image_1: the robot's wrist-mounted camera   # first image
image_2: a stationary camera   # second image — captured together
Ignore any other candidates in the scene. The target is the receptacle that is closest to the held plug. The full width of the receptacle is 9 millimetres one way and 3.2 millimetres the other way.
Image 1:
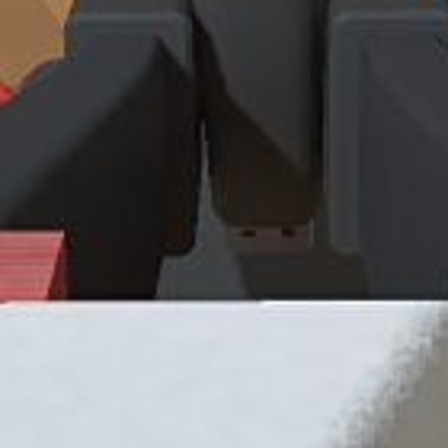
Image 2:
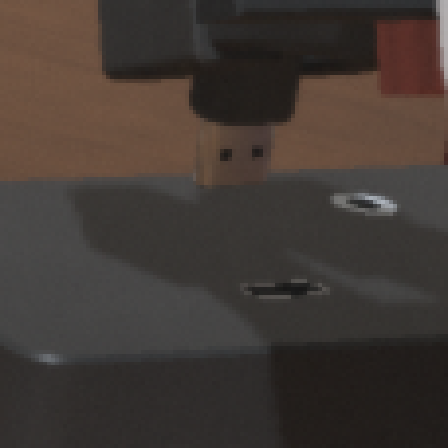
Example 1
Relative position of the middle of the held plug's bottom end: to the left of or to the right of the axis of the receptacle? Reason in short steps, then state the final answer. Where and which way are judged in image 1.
Lower end at [269, 243], receptacle at [355, 317]
Gap along the axis ≈ 11.2 mm
Pushed straight in, it lands at [269, 314]
Its miss has a component of 85.3 px left
Scale that way ≈ 10.0 px/mm
Offset = 85.3 / 10.0 = 8.5 mm
Final answer: Left
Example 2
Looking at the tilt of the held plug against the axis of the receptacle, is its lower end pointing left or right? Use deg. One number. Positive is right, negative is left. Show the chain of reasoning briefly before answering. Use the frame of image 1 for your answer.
Lower end at [269, 243]
30 mm back along its center line: [258, 19]
If it were straight, that would be at [269, 12]
The difference has a component of 10.3 px left
At about 12.19 px/mm, that's 10.3 / 12.19 = 0.8 mm
Its top leans asin(0.8 / 30) = 2° that way, so its lower end points right
Final answer: 2
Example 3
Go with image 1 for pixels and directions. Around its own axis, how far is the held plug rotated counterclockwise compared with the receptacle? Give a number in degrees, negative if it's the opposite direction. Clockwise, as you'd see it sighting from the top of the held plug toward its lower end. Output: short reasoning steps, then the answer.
Across its lower end, its midline runs from [226, 244] to [312, 242]
Matched to the receptacle, that would run from [226, 244] to [312, 242]
So it's rolled about 0°
Final answer: 0
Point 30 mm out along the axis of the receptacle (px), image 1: [367, 110]
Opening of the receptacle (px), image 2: [284, 289]
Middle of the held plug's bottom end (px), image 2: [229, 182]
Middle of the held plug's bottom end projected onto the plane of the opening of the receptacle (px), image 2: [211, 291]
